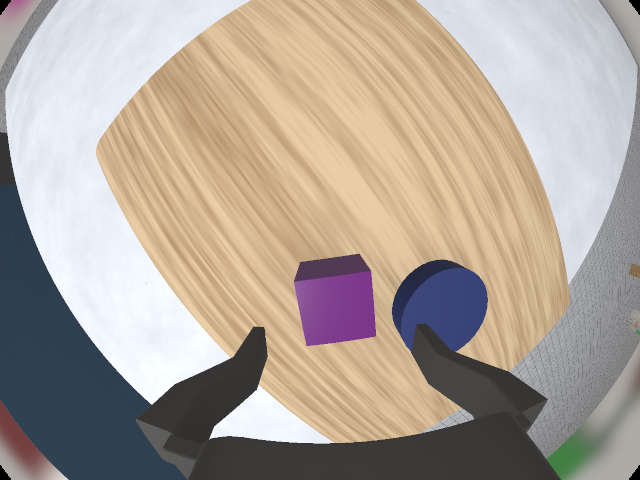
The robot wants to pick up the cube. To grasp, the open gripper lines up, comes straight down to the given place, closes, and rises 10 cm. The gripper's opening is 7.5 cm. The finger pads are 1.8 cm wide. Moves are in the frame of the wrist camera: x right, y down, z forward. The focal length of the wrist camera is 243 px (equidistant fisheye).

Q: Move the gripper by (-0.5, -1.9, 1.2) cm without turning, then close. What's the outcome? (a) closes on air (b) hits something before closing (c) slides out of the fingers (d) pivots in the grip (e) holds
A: e

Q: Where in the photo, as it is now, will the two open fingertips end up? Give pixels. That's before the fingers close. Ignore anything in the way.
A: (260, 300) and (400, 299)
